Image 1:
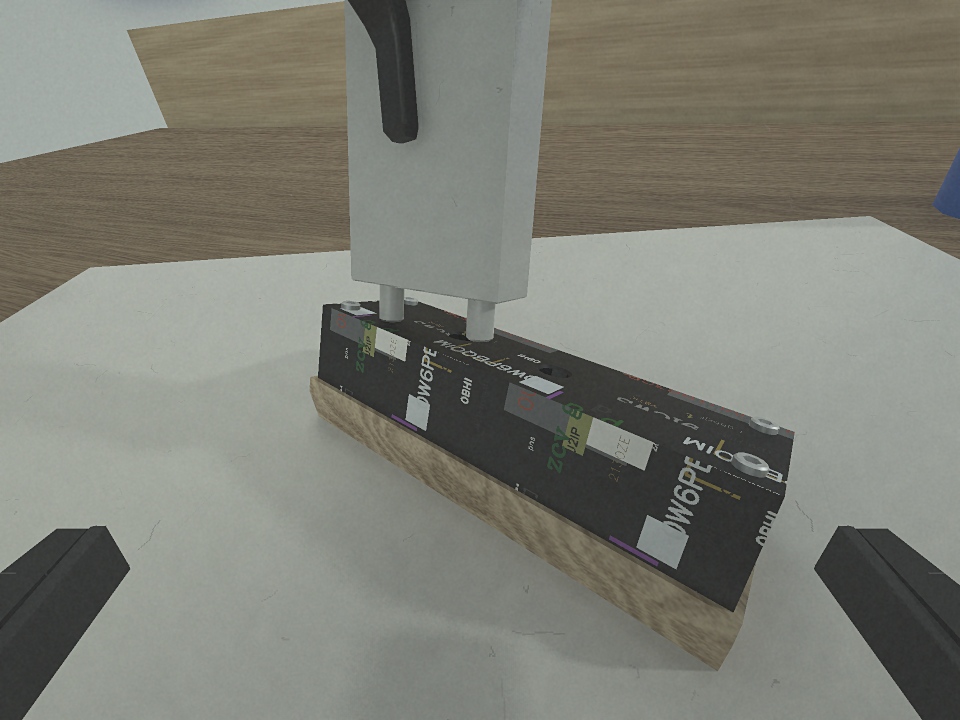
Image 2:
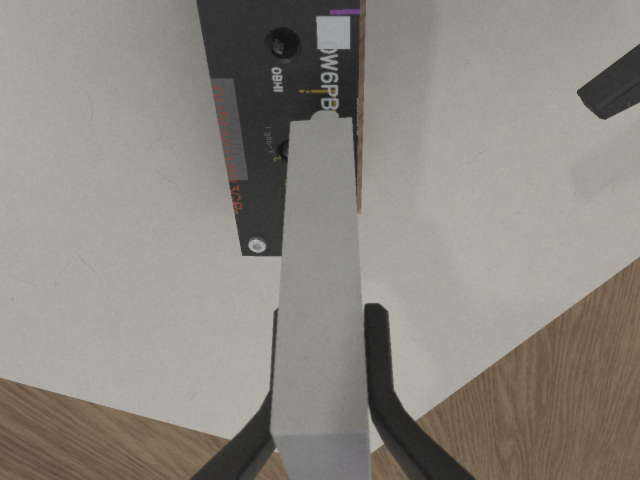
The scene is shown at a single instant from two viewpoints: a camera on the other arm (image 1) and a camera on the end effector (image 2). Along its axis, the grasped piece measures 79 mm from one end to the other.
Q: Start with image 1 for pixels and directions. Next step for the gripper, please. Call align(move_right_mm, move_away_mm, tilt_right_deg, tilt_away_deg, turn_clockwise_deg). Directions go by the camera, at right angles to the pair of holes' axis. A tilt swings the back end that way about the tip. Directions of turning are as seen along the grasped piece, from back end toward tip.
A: align(19.0, -1.6, 7, -1, 3)
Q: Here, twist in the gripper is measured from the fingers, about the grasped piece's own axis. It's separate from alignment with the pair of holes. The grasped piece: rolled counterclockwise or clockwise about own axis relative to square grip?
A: Counterclockwise
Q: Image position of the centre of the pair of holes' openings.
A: (504, 352)
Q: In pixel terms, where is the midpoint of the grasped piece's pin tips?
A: (432, 329)
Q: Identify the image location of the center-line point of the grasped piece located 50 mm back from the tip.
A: (438, 111)
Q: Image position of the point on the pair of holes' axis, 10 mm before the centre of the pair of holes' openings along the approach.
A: (512, 314)
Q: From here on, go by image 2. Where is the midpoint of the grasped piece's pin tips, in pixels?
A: (328, 165)
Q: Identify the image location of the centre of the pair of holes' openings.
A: (287, 103)
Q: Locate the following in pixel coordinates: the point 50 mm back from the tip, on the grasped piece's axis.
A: (330, 334)
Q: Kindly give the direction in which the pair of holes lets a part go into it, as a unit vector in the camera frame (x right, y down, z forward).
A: [0.05, -0.67, 0.74]
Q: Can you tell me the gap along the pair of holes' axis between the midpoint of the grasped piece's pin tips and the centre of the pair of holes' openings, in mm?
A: 2.3 mm
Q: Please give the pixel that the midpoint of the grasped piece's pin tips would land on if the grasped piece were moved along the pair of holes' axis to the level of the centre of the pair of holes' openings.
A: (329, 160)
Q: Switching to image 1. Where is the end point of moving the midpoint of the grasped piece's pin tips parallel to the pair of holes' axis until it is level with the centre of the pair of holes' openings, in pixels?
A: (431, 337)
